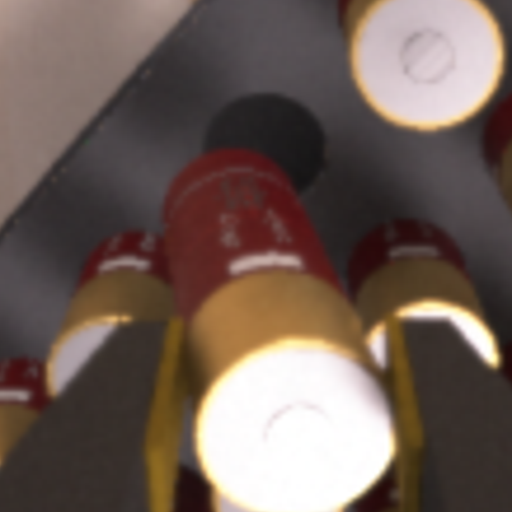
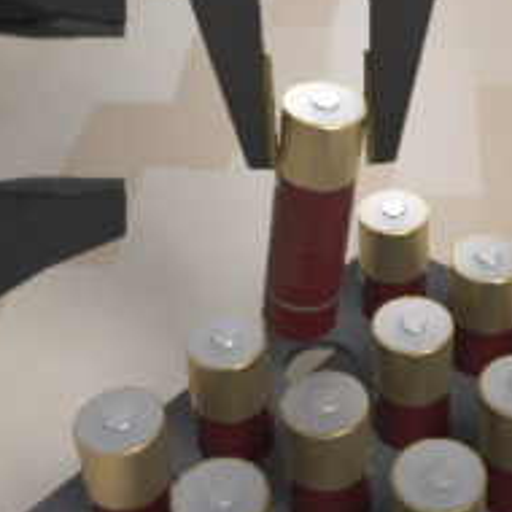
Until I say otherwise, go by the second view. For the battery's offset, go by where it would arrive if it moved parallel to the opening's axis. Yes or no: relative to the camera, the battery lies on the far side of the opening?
No
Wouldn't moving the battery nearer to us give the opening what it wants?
No
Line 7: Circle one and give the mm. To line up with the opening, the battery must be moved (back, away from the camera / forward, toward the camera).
Back, away from the camera, 3 mm
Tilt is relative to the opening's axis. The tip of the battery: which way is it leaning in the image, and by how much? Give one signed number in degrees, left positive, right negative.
8.1°
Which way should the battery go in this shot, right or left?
It should go right.
